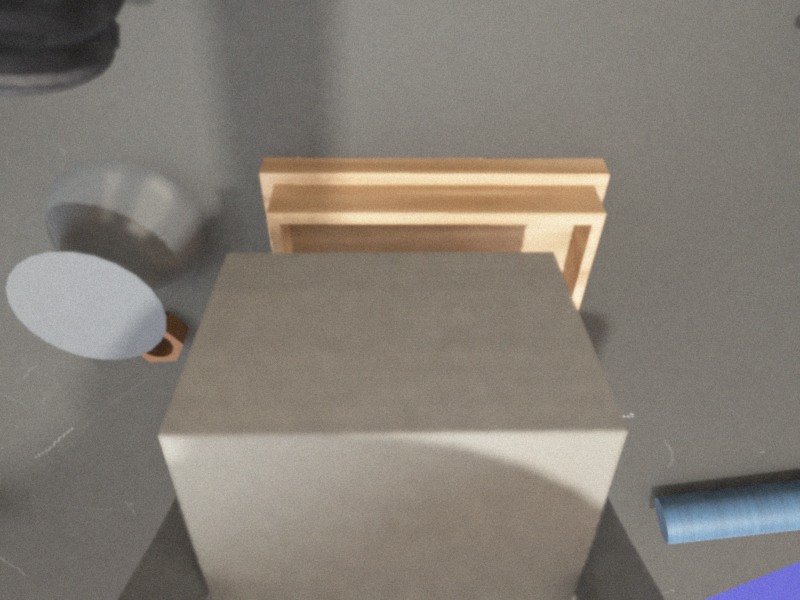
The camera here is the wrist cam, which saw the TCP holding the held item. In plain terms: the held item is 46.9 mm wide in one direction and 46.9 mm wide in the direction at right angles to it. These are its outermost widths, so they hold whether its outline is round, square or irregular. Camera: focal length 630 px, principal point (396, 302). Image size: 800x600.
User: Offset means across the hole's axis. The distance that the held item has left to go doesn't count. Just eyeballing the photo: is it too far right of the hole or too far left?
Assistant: It's too far left.
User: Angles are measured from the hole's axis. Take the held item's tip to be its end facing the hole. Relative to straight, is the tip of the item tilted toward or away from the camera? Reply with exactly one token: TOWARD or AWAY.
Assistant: AWAY
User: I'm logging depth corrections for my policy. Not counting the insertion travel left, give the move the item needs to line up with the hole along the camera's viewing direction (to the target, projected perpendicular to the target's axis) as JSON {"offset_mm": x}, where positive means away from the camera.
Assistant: {"offset_mm": 1.4}
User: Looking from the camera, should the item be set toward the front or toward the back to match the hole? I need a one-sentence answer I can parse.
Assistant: It should be set toward the back.
